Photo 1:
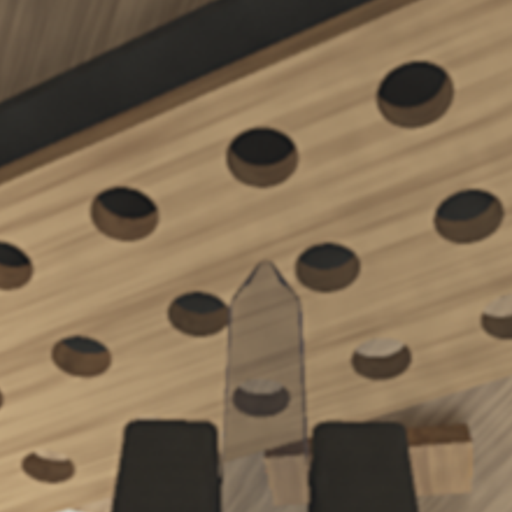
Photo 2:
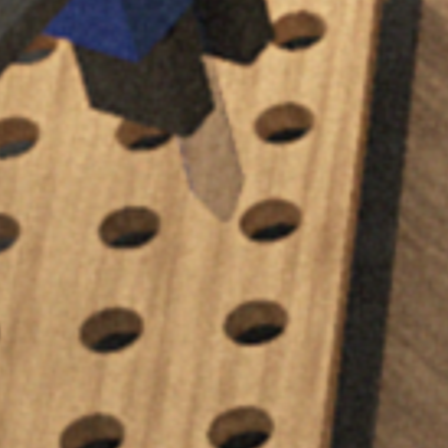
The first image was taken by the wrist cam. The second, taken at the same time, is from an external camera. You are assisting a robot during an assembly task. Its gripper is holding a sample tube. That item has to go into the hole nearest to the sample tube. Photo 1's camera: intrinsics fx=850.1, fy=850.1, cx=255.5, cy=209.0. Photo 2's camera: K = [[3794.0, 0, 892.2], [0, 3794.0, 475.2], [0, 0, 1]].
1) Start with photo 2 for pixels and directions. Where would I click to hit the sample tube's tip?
(226, 218)
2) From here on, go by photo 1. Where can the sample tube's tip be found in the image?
(265, 266)
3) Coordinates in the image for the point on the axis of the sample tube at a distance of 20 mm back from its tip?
(265, 376)
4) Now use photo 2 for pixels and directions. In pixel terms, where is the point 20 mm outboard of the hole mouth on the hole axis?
(234, 244)
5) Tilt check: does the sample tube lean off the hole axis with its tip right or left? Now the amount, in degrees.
0.0°
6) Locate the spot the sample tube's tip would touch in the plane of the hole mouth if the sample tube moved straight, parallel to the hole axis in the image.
(255, 325)
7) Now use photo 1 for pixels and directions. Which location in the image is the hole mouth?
(262, 158)
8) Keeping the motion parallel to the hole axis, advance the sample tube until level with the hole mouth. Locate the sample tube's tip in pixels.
(266, 156)
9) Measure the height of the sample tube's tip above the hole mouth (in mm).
27.2
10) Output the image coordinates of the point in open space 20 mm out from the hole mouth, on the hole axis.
(261, 235)
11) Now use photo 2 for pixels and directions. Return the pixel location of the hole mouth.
(255, 322)
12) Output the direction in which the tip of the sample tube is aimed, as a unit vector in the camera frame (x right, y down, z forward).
[0.06, 0.67, 0.74]
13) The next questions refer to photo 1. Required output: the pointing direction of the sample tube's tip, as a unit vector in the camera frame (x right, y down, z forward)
[0.01, -0.60, 0.80]
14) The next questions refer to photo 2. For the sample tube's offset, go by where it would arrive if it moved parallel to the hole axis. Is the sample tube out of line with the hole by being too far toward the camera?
Yes
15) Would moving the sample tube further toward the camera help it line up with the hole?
No
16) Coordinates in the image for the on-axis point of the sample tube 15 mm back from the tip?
(209, 155)
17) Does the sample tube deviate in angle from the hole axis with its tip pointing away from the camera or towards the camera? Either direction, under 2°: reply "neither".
neither
